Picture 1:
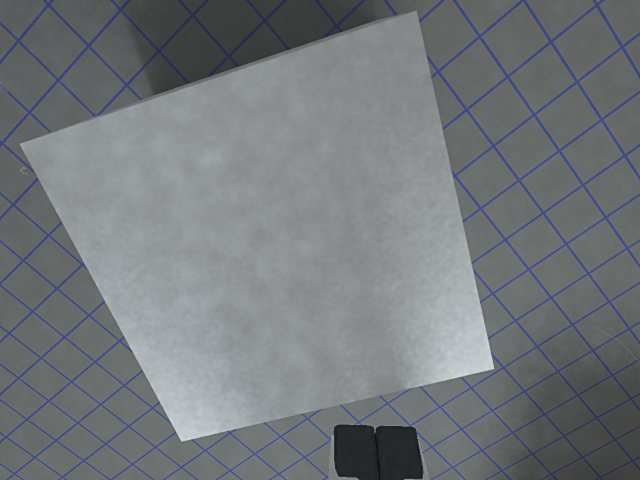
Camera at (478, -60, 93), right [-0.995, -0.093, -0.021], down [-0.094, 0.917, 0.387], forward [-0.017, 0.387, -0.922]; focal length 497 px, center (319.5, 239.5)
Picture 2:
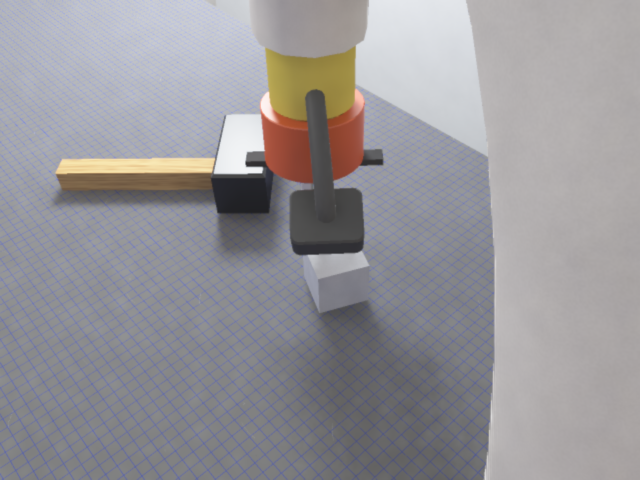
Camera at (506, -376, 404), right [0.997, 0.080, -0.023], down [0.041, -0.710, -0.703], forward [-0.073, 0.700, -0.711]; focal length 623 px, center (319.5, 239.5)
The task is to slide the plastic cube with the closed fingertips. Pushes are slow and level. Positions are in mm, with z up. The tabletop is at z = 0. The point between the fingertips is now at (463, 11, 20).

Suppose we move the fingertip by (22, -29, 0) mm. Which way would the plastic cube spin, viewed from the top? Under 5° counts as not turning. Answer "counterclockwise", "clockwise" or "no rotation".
clockwise
